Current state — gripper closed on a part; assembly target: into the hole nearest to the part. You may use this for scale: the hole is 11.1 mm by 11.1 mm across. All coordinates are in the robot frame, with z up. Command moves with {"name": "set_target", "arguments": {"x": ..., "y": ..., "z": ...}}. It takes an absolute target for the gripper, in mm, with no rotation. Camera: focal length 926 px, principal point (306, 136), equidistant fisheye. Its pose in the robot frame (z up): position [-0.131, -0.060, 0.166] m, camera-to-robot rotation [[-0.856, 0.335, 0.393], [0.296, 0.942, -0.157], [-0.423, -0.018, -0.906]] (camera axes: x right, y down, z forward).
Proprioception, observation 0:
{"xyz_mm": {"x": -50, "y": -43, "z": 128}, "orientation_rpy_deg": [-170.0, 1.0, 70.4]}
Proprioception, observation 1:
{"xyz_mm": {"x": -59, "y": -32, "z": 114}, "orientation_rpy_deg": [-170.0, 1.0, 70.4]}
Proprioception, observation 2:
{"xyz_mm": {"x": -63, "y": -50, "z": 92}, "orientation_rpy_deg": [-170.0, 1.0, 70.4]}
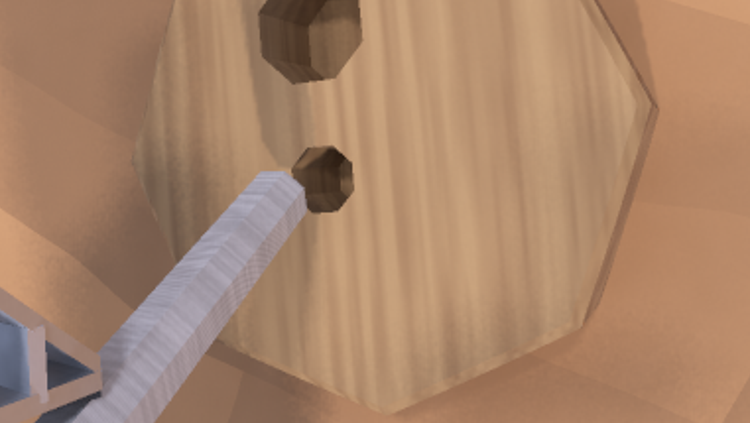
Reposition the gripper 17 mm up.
{"name": "set_target", "arguments": {"x": -63, "y": -50, "z": 109}}
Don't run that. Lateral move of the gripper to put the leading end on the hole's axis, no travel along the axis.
{"name": "set_target", "arguments": {"x": -68, "y": -51, "z": 92}}
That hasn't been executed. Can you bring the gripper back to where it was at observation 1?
{"name": "set_target", "arguments": {"x": -59, "y": -32, "z": 114}}
